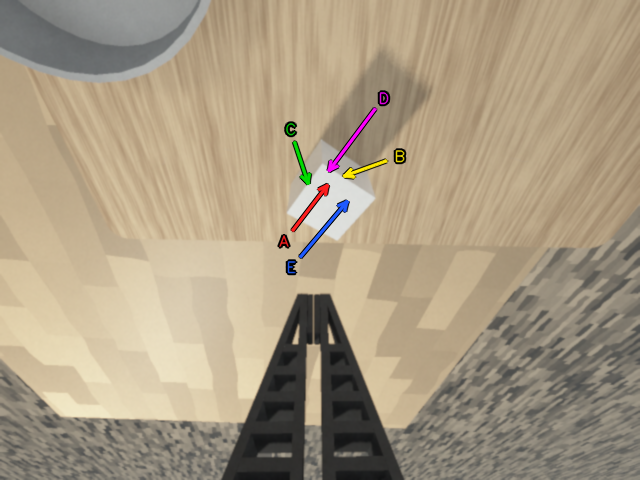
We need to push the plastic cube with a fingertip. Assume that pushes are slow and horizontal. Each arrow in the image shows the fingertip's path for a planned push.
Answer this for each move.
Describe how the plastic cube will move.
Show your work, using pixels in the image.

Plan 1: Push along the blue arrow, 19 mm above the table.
Center of mass: (329, 190)
Path: (300, 256) to (346, 202)
Looking along the push, its line passes 17 mm right of the center of mass.
Pushing on the right turns it counterclockwise.
Answer: It slides, and turns counterclockwise by about 40° (seen from above).
